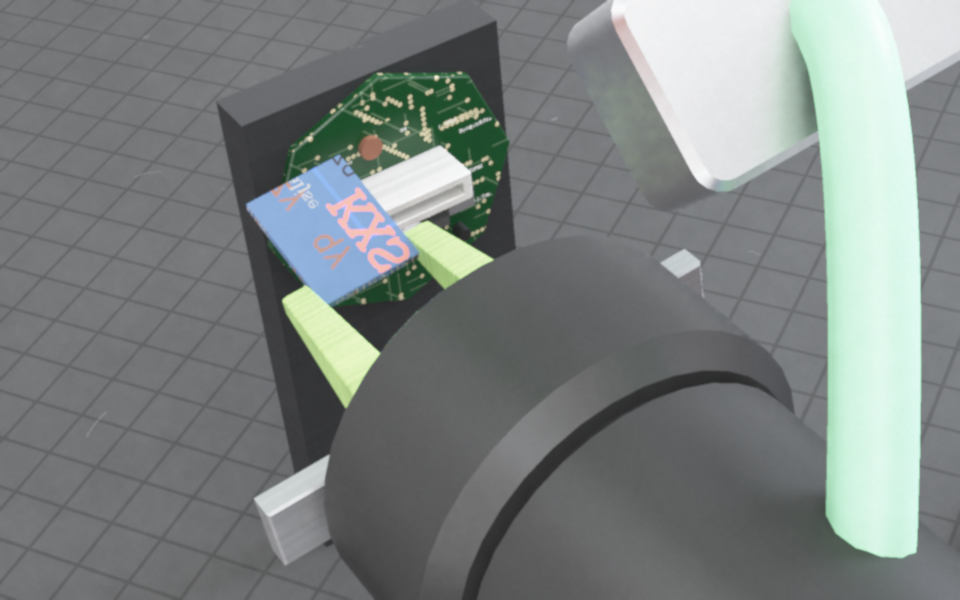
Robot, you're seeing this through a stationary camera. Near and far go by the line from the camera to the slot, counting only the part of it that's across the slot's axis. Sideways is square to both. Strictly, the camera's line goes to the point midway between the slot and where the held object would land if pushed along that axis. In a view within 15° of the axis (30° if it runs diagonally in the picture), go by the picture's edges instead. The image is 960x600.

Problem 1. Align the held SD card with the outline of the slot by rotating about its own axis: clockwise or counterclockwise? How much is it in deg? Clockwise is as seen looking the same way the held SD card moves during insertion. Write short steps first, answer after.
Across its leading end, its midline runs from (246, 206) to (339, 157)
Matched to the slot, that would run from (246, 203) to (339, 159)
So it's rolled about 5° counterclockwise
So: clockwise, 5°
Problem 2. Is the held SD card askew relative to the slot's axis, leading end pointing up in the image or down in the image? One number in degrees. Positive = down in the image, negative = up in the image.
-6
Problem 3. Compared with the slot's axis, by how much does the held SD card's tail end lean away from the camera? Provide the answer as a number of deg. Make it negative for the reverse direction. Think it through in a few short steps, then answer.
If it were straight, the held SD card would be seen about 42° from end-on
It's seen about 57° from end-on
Its tail end leans 57 - 42 = 15° away from the camera, so its leading end points toward the camera
So: 15
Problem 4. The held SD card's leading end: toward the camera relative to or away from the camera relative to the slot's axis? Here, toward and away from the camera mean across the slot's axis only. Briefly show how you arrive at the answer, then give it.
Leading end at (293, 181), slot at (420, 208)
Gap along the axis ≈ 7.5 mm
Pushed straight in, it lands at (277, 165)
Its miss has a component of 132.2 px toward the camera
Scale that way ≈ 3.17 px/mm
Offset = 132.2 / 3.17 = 41.7 mm
So: toward
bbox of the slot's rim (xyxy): [374, 183, 464, 234]
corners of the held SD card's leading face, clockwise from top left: (245, 203), (339, 154), (339, 159), (246, 209)
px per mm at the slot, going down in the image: 4.2
